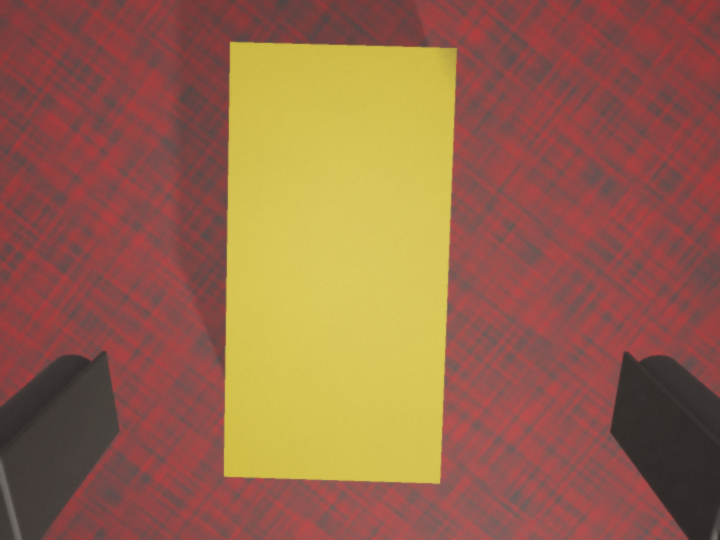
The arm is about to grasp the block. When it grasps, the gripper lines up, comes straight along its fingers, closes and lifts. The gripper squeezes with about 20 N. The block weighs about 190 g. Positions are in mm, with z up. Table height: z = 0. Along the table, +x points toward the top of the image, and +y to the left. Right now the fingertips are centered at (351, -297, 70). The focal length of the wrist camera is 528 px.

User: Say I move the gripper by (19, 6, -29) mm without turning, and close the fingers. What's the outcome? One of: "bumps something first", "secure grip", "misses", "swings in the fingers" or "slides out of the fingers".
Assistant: misses
